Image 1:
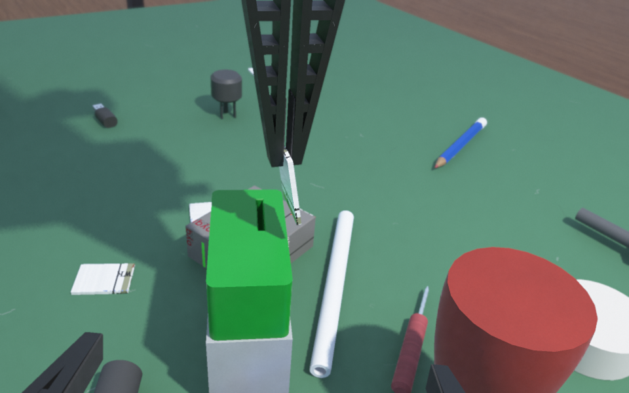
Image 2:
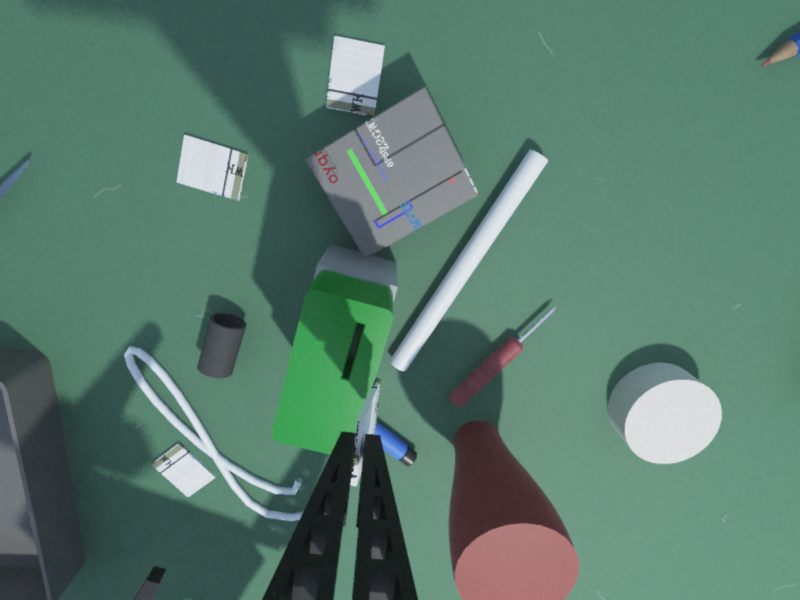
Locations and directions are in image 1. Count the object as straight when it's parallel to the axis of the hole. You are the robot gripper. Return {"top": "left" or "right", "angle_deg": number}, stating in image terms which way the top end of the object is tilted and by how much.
{"top": "left", "angle_deg": 9}
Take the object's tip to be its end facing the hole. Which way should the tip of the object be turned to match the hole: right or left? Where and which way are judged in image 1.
Left
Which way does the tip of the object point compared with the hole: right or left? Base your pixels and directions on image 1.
Right
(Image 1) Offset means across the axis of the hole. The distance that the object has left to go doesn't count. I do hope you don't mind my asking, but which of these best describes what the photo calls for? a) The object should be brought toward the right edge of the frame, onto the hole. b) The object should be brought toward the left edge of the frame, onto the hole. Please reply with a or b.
b
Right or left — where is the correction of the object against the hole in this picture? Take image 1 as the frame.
Left
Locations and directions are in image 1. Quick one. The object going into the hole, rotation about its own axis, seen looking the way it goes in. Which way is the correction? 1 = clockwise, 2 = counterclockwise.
1
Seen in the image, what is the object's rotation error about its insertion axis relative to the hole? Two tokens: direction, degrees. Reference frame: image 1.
anticlockwise 10
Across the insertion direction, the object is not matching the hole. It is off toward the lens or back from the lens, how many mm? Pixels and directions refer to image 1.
Toward the lens, 12.6 mm.
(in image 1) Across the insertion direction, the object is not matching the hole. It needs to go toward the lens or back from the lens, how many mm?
Back from the lens, 12.6 mm.
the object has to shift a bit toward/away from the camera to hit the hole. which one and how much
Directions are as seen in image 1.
away, 12.6 mm
